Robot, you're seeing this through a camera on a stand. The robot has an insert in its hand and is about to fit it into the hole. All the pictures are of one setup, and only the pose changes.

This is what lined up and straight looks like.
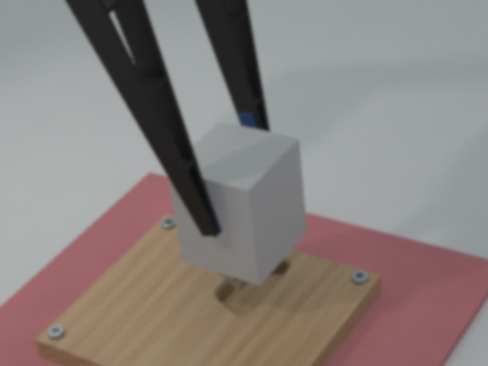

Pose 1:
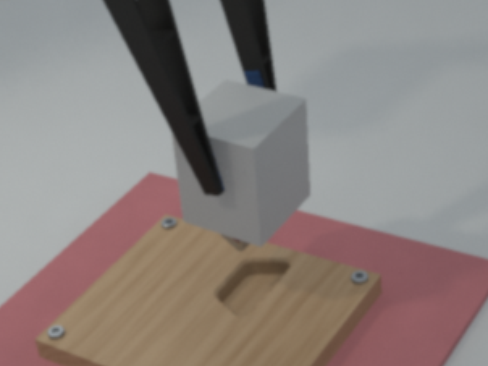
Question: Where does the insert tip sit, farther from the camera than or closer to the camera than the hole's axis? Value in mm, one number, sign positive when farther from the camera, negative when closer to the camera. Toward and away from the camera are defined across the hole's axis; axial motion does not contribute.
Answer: 3

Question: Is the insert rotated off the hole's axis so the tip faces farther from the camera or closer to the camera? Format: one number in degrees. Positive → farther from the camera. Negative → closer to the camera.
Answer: 1

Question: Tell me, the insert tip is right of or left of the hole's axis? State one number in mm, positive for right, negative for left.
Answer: 2

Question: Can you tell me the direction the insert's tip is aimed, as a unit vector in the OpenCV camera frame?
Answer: [0.11, 0.80, 0.59]

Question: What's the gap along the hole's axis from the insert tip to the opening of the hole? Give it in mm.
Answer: 23 mm

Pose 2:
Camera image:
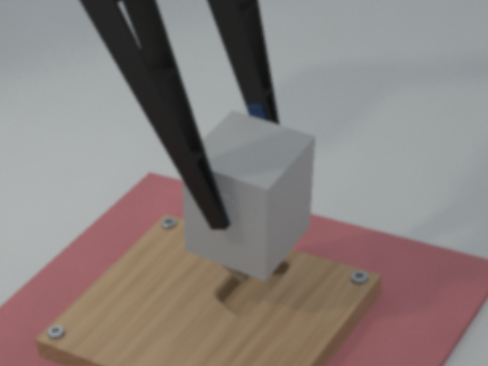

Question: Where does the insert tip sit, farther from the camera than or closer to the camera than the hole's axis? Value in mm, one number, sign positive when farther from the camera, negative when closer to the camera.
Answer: 0

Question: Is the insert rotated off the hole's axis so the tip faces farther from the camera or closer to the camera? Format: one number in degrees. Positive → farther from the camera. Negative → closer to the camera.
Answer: 4

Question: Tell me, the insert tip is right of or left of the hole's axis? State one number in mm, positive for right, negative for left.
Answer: 1

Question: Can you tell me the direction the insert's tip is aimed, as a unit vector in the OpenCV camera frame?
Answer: [0.04, 0.77, 0.64]

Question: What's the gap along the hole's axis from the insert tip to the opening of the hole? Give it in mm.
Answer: 13 mm

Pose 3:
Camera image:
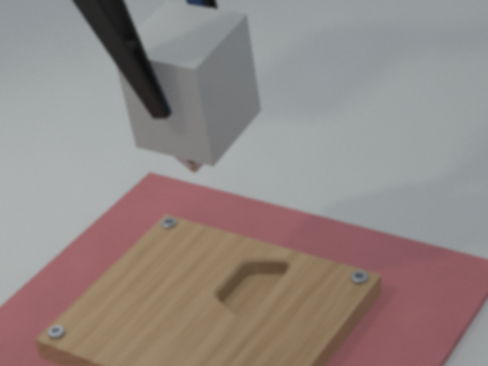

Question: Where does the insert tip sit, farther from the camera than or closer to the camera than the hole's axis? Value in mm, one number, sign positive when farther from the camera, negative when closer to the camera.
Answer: 20

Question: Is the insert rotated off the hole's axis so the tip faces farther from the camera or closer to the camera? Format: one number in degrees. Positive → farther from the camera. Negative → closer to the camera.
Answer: 5

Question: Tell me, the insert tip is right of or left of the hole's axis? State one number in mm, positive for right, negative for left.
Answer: -10

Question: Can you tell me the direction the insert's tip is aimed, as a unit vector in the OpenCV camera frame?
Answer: [0.18, 0.75, 0.64]

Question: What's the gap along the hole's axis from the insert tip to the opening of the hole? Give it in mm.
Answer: 47 mm

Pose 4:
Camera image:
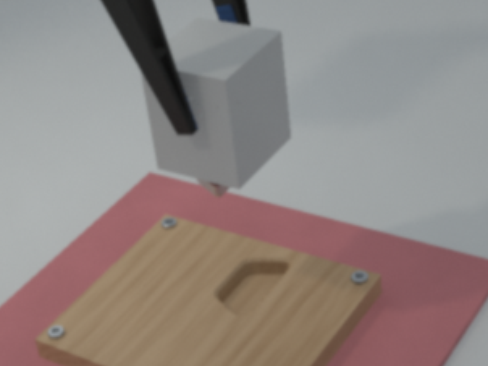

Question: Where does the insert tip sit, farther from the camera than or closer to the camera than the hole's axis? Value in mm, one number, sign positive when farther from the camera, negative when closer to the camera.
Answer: -2

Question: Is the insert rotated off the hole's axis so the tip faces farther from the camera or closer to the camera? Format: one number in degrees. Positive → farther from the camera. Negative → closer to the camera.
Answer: 0

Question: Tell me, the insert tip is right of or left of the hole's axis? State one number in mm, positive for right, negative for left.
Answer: -3

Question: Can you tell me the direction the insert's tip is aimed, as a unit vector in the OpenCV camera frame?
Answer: [0.15, 0.81, 0.57]

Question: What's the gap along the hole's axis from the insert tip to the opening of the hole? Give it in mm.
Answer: 49 mm
